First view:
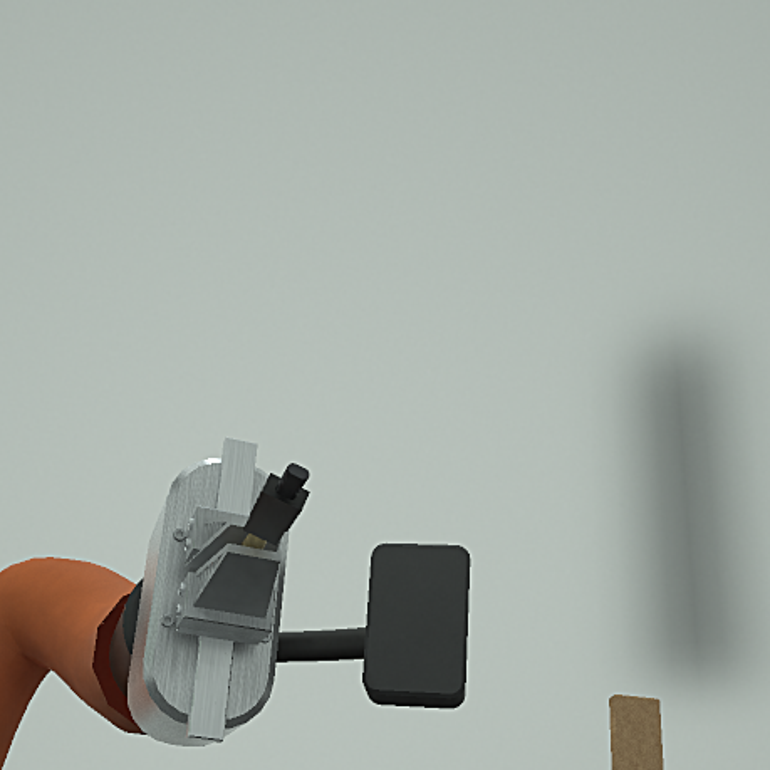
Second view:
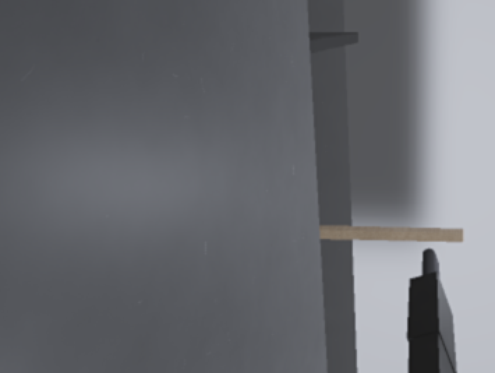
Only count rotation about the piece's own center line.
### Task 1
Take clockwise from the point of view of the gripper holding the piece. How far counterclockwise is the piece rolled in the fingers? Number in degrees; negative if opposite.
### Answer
17

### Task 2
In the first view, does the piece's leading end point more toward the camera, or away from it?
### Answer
toward
